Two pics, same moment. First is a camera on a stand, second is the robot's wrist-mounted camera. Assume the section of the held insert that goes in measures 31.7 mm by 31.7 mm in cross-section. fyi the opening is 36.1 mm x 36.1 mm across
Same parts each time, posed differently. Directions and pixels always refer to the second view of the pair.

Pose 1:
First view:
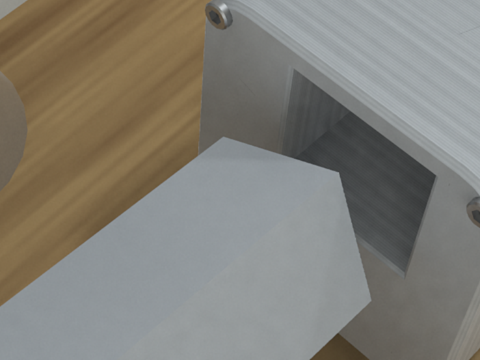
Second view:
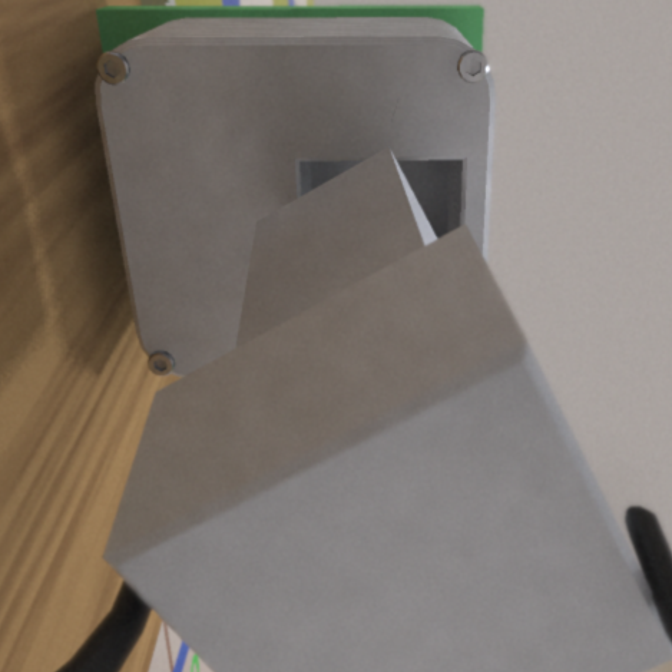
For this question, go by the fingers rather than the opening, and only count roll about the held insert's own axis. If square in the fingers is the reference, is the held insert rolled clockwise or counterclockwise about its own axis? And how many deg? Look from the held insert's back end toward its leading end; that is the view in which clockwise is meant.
28° counterclockwise
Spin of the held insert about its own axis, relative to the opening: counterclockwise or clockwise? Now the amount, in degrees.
28° counterclockwise
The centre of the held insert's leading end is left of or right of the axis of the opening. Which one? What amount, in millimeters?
5.2 mm left
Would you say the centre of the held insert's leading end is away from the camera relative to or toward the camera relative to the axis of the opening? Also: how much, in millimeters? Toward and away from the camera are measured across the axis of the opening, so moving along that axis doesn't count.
2.3 mm toward
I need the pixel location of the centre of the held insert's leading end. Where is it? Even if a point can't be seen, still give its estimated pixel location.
(359, 247)
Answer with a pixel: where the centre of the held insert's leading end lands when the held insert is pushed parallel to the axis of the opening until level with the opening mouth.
(359, 231)

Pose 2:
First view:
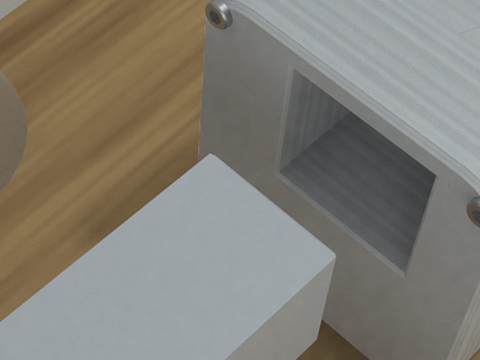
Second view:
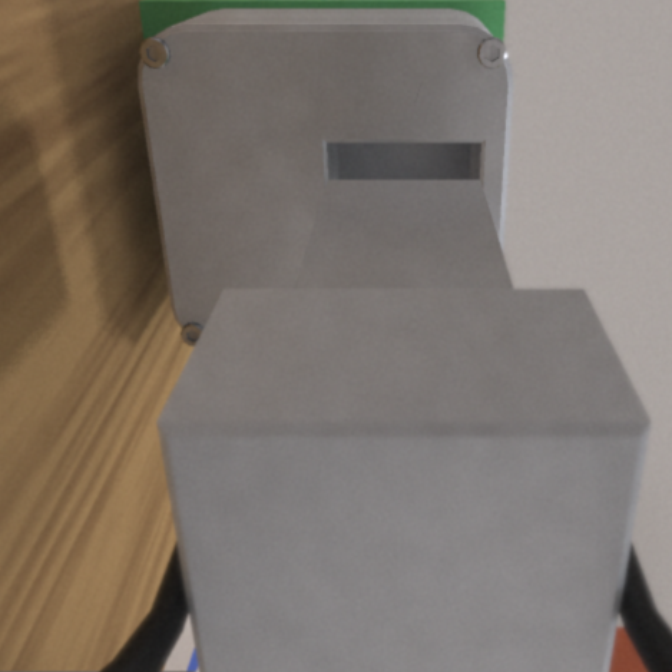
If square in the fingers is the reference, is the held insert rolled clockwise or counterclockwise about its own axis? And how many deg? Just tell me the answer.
0°
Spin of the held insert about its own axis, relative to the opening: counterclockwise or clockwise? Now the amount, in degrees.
0°
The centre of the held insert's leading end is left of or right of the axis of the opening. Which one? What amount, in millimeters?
0.0 mm
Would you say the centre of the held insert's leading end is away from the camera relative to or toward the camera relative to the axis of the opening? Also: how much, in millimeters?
0.0 mm
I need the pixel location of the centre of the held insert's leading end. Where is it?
(404, 252)
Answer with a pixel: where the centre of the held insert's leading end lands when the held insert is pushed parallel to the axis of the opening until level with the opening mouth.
(404, 220)

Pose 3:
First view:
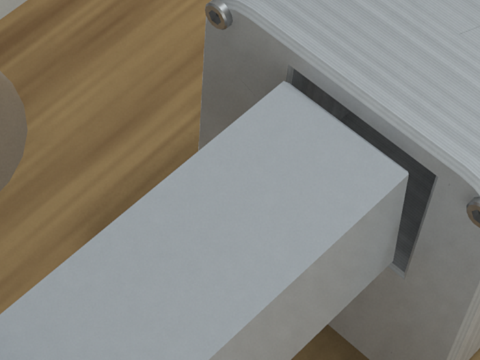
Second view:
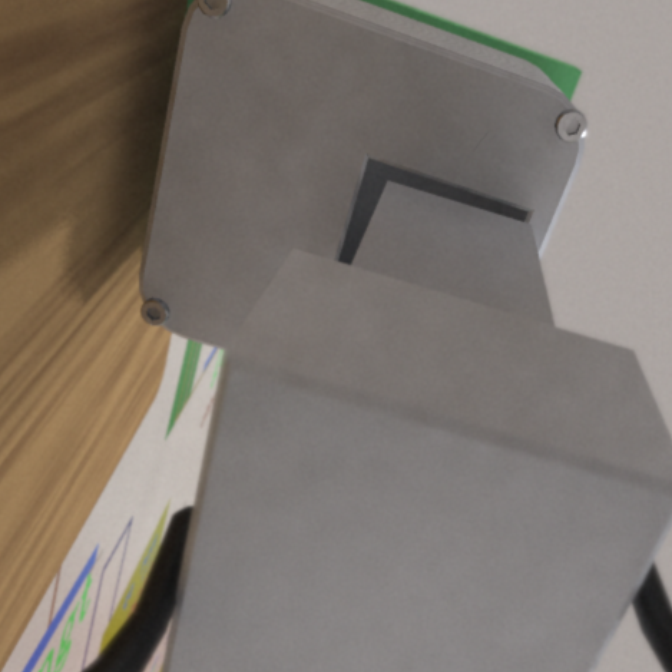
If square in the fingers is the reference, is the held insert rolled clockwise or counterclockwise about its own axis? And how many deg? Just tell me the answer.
16° clockwise
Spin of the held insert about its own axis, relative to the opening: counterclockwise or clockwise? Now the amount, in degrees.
2° counterclockwise
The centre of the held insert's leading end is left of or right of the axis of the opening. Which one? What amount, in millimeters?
3.5 mm right
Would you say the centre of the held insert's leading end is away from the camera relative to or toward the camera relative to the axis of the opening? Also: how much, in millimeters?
1.0 mm away
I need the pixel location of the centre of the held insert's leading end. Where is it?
(438, 271)
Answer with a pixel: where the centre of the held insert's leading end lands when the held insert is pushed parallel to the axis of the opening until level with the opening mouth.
(438, 268)

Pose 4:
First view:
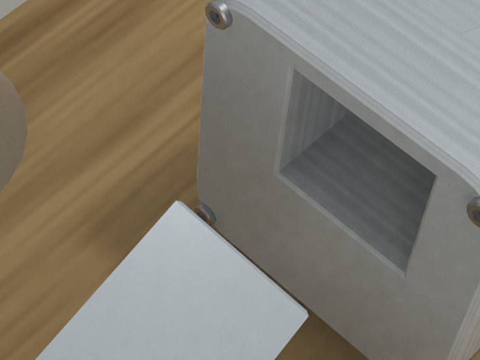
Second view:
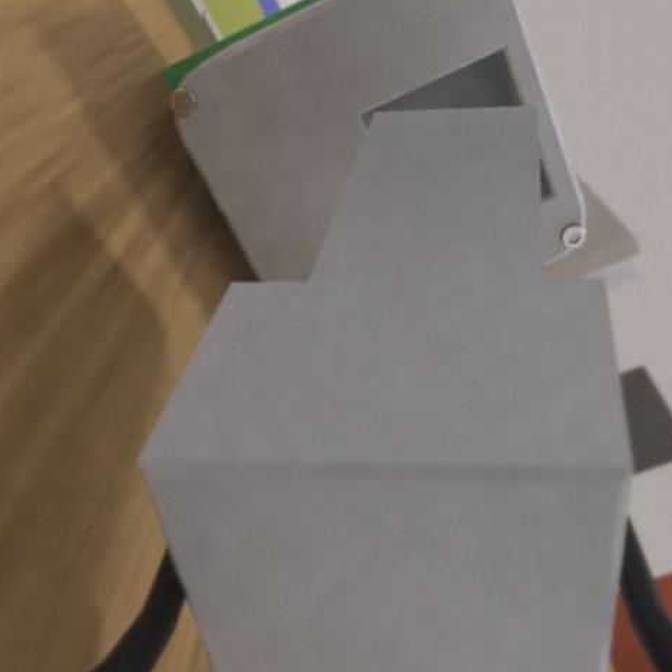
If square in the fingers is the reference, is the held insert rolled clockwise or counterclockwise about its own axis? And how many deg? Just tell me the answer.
4° counterclockwise
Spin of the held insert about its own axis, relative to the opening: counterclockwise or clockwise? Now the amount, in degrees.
20° clockwise
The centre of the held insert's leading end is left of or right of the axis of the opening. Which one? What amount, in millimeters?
2.1 mm left
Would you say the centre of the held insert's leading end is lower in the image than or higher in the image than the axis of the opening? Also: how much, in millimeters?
1.5 mm higher
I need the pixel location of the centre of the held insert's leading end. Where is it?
(457, 185)
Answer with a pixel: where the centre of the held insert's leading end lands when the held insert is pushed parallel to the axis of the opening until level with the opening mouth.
(450, 149)

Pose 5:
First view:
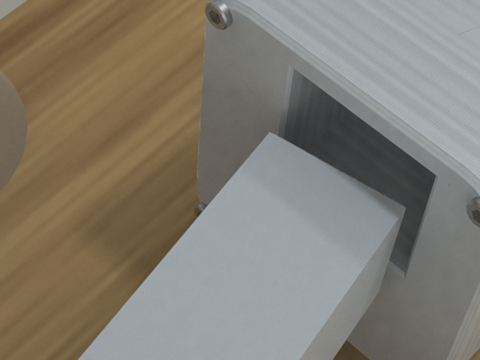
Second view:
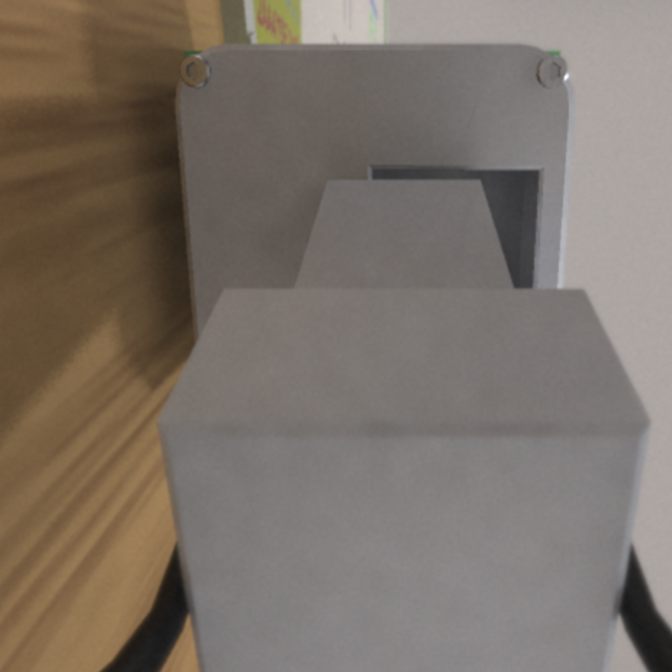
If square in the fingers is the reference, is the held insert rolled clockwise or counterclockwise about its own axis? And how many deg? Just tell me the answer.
0°
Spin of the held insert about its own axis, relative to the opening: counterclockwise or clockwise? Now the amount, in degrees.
0°
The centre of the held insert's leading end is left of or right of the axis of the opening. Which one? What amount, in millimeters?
10.9 mm left
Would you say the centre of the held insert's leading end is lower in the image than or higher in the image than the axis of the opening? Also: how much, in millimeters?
0.9 mm higher
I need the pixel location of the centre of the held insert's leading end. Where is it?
(404, 252)
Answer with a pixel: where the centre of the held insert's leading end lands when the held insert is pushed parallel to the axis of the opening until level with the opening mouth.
(404, 250)
